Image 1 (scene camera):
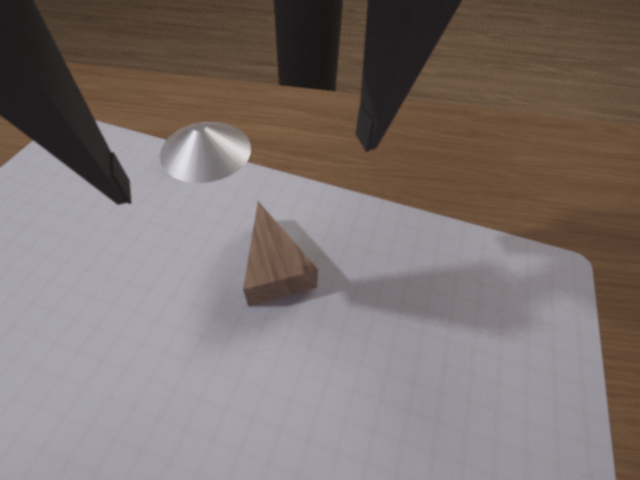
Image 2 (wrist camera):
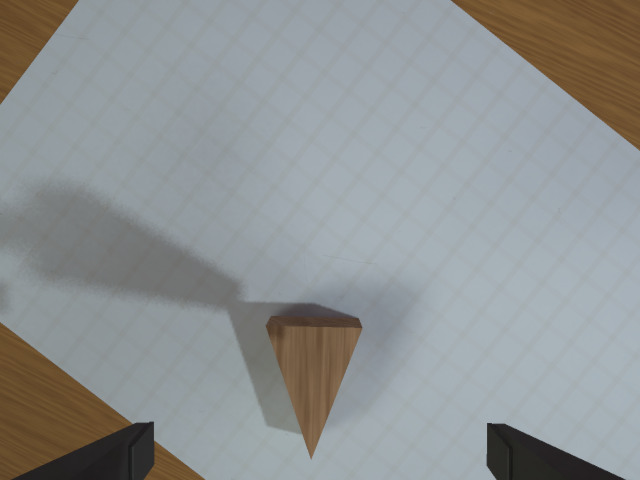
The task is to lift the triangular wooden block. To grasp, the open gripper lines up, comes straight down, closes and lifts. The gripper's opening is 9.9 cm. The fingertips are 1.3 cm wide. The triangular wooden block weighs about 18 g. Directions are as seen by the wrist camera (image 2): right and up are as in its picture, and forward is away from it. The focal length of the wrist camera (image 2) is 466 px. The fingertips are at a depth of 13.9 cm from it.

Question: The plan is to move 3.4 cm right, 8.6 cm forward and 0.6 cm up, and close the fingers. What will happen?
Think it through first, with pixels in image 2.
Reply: Open fingertips: (288, 352) and (493, 352)
Their height above the table: 0.4 cm
Way in: a finger hits the triangular wooden block at (283, 377).
Answer: A finger hits the triangular wooden block on the way in.

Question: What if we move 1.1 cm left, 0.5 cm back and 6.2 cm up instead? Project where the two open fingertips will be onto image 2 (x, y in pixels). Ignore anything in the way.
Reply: (108, 234) and (452, 235)

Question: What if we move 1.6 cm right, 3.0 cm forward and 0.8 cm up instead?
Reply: (226, 385) and (500, 386)
